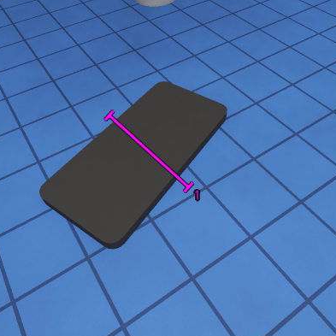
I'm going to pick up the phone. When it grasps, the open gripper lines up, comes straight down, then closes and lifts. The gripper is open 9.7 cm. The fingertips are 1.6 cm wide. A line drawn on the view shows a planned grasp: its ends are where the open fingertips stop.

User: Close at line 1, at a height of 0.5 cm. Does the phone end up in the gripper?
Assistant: No
